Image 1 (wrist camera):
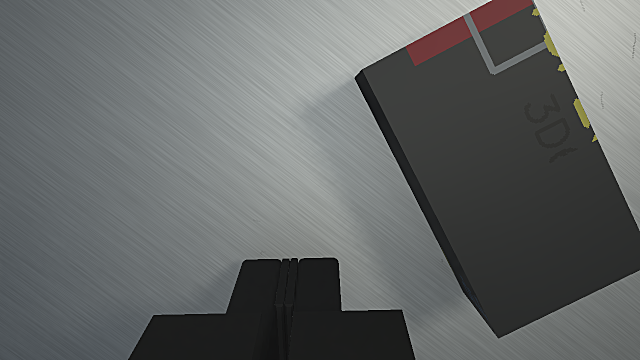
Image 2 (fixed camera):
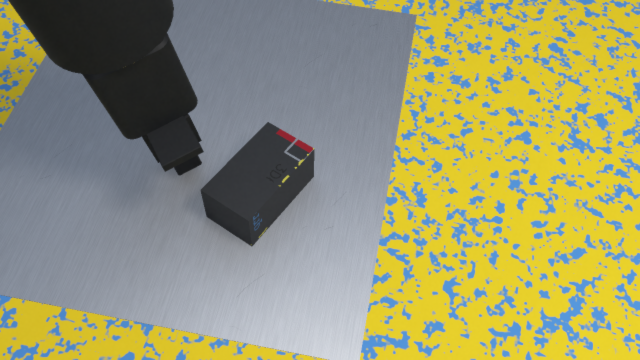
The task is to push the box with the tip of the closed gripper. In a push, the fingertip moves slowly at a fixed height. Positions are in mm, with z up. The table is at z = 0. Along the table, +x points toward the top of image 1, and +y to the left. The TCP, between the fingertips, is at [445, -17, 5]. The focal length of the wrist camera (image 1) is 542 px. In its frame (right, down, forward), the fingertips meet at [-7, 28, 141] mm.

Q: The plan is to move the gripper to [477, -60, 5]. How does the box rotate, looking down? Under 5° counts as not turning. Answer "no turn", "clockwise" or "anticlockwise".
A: no turn

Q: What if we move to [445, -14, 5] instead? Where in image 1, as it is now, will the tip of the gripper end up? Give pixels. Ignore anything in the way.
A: [278, 287]
